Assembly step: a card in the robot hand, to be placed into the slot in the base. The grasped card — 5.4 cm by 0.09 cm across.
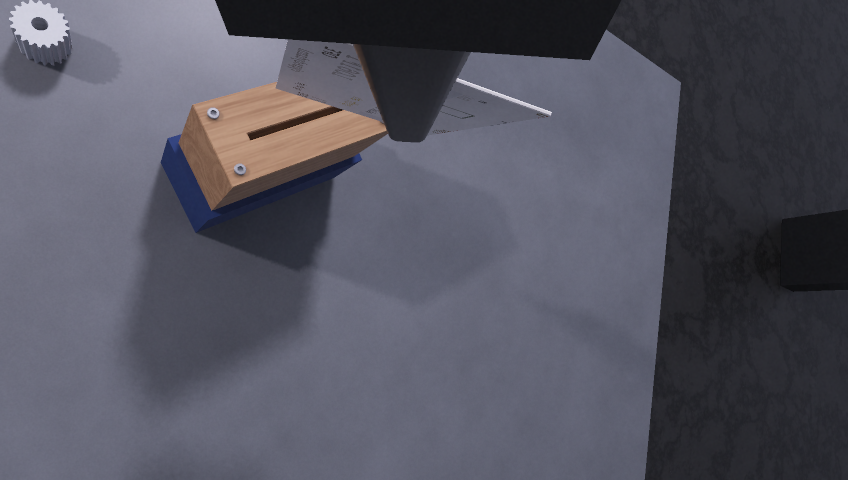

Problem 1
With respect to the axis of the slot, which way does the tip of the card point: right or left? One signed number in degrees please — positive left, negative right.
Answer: -11
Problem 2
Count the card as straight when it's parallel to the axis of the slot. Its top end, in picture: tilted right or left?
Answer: left
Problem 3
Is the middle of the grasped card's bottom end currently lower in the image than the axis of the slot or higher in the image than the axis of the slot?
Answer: lower
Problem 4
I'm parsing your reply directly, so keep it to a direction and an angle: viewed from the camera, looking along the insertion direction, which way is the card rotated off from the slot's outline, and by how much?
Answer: clockwise 37°
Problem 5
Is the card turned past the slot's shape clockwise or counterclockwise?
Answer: clockwise
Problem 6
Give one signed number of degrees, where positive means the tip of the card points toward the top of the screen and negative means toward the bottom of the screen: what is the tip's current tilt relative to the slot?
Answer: 16
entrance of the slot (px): (311, 117)
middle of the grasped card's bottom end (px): (354, 111)
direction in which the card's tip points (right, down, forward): [-0.30, -0.14, 0.94]
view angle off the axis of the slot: 27°
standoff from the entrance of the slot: 44.5 mm
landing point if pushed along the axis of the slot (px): (313, 147)
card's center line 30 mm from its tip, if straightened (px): (393, 78)
